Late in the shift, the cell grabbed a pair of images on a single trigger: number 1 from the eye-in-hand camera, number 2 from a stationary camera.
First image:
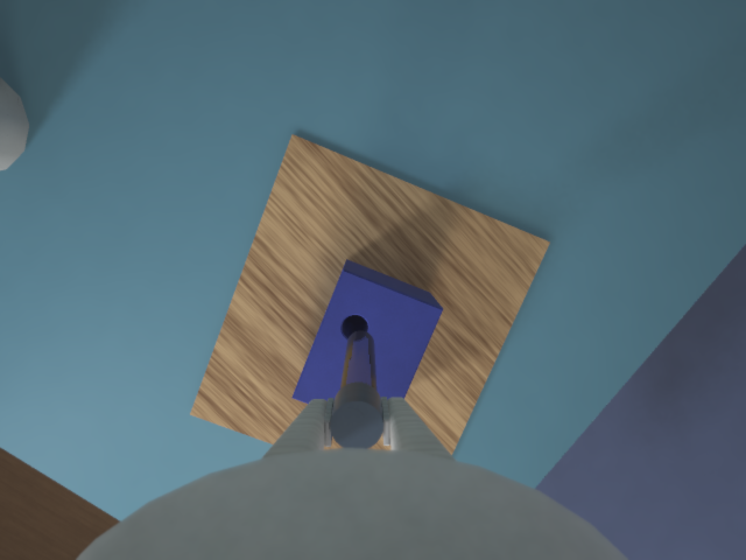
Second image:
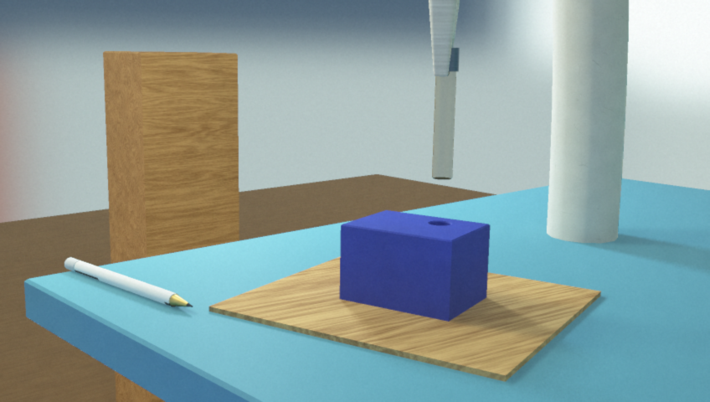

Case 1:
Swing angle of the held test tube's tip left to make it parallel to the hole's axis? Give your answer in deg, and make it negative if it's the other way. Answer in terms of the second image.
0.0
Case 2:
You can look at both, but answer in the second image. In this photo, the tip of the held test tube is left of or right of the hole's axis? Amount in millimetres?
0.3 mm right
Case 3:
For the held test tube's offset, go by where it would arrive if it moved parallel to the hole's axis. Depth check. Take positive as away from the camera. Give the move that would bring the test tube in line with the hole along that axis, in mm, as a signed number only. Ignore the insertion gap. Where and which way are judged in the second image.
+3.3
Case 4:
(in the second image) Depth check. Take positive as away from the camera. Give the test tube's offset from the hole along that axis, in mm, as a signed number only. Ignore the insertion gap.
-3.3
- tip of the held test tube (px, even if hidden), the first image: (360, 343)
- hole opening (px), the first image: (355, 328)
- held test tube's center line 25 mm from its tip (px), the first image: (359, 361)
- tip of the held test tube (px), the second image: (442, 178)
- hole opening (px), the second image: (440, 223)
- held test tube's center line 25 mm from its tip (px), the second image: (443, 139)
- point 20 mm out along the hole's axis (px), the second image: (441, 192)
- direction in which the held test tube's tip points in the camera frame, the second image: [-0.02, 0.98, 0.17]
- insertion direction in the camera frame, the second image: [-0.02, 0.98, 0.18]
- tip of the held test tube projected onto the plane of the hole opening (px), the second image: (440, 224)
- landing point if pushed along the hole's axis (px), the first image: (361, 327)
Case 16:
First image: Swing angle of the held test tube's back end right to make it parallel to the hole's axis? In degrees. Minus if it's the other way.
0.5
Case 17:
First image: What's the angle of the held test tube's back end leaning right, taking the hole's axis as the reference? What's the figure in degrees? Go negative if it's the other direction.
-0.5
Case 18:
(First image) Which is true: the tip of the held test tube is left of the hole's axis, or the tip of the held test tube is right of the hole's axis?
right
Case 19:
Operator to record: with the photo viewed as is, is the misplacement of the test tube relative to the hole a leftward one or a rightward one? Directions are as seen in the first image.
Rightward
